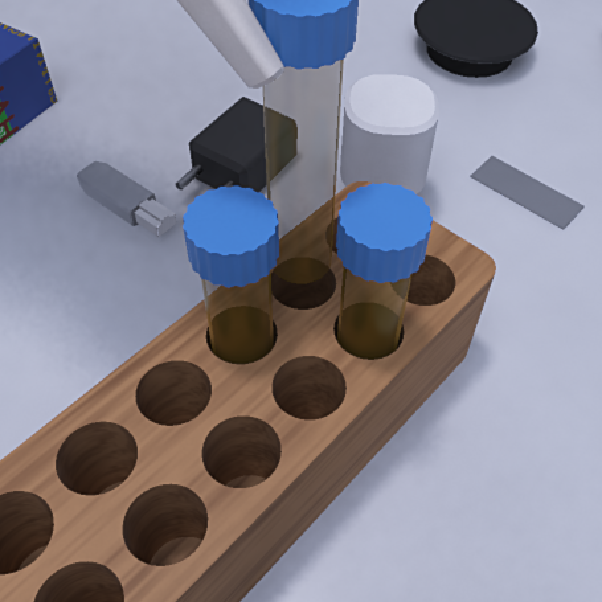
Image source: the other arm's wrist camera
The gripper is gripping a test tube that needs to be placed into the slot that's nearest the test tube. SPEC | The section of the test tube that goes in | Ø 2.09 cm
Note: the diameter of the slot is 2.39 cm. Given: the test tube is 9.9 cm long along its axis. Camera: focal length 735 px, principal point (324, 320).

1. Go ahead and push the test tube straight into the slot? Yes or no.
Yes. It's lined up and straight, so push it straight in.
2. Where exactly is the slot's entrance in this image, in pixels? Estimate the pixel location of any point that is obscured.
(302, 282)
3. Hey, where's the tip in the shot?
(300, 261)
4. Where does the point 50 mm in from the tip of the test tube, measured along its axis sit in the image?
(301, 148)
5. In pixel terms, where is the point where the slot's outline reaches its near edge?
(302, 309)
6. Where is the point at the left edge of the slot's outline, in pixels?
(268, 282)
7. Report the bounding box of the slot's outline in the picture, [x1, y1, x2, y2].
[269, 257, 336, 309]
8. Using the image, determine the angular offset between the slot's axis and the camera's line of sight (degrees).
39 degrees
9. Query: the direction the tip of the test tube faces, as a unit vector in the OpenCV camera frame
[-0.03, 0.58, 0.81]
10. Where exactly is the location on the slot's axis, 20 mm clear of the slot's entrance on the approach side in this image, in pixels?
(303, 244)
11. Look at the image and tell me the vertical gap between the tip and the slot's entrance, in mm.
11.0 mm
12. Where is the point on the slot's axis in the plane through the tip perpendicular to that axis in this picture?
(303, 262)
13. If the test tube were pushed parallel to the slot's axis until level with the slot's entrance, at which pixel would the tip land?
(300, 281)
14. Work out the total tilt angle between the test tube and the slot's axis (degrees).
0 degrees
